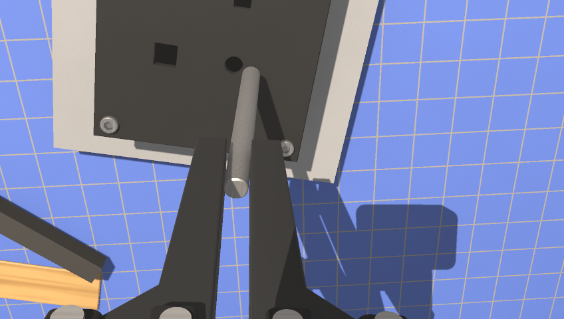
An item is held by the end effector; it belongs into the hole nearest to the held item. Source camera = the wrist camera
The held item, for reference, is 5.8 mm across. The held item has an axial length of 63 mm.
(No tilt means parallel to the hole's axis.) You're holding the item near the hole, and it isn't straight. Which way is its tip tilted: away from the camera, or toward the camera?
toward

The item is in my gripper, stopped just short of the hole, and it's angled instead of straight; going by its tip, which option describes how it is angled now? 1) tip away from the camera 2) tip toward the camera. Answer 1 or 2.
2

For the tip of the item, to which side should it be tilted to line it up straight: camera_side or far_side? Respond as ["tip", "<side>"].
["tip", "far_side"]

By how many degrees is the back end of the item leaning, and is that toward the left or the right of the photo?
3°, toward the left.

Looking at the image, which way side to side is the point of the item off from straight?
Right

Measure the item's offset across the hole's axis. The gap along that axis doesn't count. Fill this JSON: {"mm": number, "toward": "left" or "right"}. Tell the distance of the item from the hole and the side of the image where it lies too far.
{"mm": 5.8, "toward": "right"}

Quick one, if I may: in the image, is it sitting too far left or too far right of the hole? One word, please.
right
